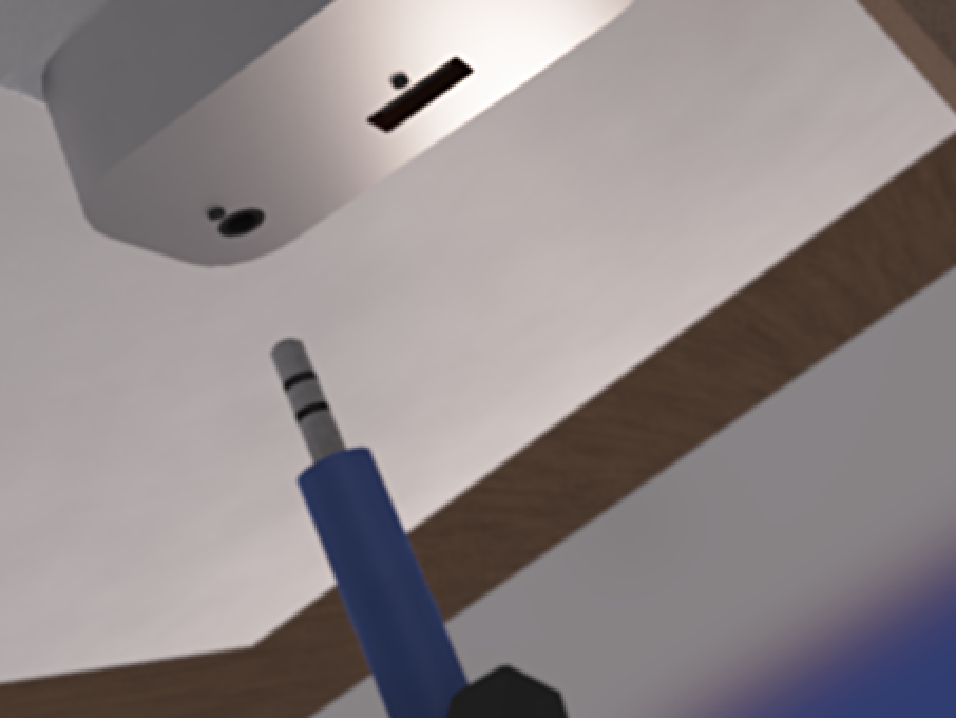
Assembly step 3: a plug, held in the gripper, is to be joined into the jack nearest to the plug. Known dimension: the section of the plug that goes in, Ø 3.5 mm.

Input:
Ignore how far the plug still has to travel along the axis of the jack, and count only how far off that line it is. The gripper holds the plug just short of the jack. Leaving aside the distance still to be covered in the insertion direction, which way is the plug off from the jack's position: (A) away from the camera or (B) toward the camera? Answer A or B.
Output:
B
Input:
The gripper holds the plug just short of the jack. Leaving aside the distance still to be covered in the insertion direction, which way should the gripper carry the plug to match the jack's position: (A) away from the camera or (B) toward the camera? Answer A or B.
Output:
A
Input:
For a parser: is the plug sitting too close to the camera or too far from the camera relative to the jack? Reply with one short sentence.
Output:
It is too close to the camera.
